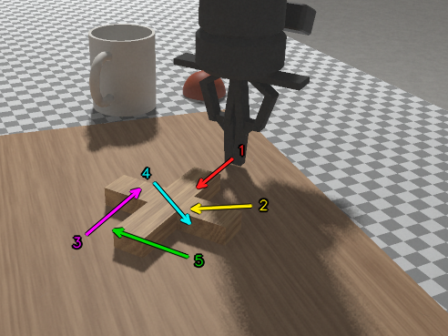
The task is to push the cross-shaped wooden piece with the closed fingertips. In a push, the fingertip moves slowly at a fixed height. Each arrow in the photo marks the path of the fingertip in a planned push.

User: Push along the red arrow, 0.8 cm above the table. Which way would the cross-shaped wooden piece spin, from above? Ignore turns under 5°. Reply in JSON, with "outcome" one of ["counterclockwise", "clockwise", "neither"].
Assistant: {"outcome": "neither"}
